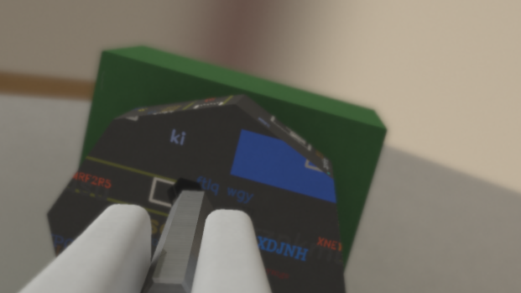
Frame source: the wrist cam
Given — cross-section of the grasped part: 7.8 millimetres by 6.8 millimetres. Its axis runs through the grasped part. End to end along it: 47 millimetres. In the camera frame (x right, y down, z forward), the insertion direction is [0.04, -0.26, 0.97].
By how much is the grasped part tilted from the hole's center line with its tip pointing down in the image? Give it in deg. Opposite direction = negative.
-1
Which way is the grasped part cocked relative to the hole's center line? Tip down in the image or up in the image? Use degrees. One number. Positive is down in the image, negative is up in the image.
-1
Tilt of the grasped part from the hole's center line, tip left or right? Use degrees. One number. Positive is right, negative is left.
-5
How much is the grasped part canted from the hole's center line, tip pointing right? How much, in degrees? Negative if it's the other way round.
-5
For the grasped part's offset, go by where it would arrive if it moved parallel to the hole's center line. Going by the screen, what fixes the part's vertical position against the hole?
Bring it lower
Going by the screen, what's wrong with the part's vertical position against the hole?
It's high
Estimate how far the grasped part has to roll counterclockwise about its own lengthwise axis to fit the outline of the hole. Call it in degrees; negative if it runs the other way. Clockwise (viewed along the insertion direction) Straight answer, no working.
-11
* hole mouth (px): (186, 196)
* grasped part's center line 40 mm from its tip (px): (172, 285)
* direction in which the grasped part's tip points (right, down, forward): [-0.05, -0.28, 0.96]
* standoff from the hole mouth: 20.1 mm
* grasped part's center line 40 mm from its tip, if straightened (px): (146, 279)
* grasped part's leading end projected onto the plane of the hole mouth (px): (208, 185)
